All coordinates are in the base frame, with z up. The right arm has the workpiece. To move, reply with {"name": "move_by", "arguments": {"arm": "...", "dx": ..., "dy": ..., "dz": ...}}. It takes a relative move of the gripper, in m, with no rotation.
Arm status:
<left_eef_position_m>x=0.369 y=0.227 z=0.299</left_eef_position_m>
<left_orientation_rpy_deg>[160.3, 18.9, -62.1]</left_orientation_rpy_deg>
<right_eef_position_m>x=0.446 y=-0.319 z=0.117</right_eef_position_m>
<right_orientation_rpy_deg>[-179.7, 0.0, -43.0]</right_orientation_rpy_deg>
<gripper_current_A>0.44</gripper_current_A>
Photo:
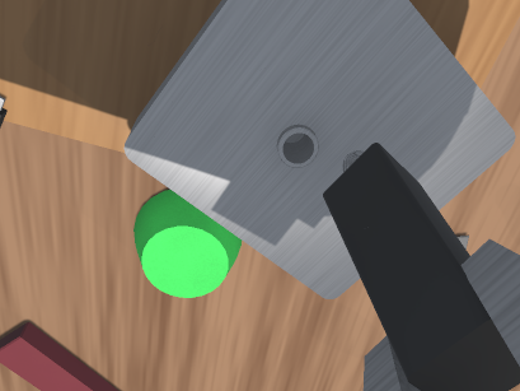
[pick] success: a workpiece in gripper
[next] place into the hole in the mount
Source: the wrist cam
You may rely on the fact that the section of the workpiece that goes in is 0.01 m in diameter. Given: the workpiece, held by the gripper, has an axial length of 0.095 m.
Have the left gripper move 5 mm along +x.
{"name": "move_by", "arguments": {"arm": "left", "dx": 0.005, "dy": 0.000, "dz": 0.000}}
